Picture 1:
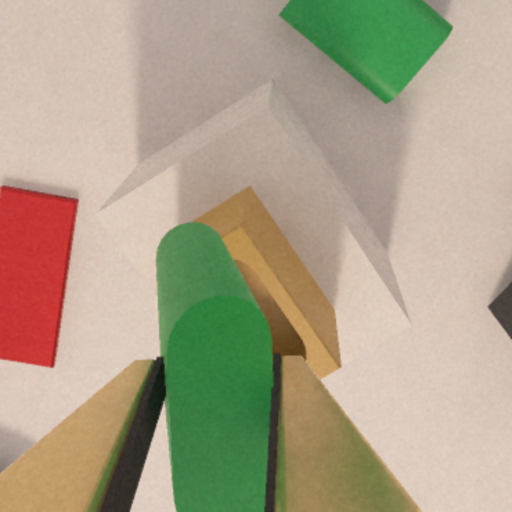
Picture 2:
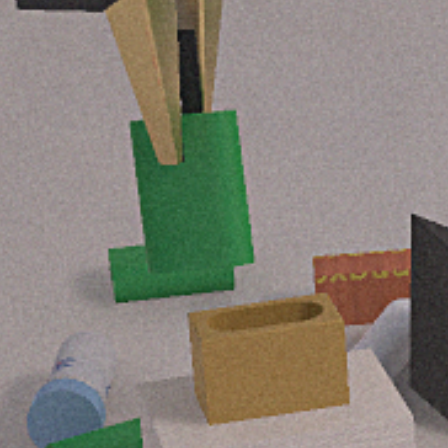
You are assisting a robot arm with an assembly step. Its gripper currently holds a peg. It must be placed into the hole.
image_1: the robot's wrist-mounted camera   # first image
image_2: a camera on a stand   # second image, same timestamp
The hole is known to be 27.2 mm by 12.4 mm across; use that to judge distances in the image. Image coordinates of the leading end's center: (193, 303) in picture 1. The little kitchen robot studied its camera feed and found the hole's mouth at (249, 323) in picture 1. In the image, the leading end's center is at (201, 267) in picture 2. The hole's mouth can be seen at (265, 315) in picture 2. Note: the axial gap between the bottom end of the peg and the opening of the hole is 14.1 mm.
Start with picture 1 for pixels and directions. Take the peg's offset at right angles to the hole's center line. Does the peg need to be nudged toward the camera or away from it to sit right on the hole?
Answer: Away from it

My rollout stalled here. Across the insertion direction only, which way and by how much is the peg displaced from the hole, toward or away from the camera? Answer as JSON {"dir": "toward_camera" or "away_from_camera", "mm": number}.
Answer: {"dir": "toward_camera", "mm": 9.5}

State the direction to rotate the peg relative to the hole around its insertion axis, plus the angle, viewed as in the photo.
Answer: counterclockwise, 31.4°

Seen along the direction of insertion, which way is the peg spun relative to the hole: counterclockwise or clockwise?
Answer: It's spun clockwise.

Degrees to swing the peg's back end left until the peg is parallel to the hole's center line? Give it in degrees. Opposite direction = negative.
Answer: +11.9

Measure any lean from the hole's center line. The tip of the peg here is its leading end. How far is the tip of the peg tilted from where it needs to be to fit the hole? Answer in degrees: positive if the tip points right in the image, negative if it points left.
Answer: -11.9°

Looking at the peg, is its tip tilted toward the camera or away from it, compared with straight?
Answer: away

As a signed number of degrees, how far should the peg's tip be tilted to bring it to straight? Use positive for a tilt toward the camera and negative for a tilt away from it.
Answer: +11.5°

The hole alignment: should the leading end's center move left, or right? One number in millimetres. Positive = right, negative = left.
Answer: +9.9
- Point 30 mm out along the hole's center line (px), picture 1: (234, 441)
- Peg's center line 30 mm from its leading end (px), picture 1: (217, 396)
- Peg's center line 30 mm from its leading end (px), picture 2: (184, 135)
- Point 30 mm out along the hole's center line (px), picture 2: (254, 192)
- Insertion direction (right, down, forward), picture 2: [0.07, 0.91, 0.42]
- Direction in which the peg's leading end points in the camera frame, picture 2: [0.12, 0.98, 0.14]
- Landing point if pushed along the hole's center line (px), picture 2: (206, 325)
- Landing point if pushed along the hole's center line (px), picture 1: (205, 264)
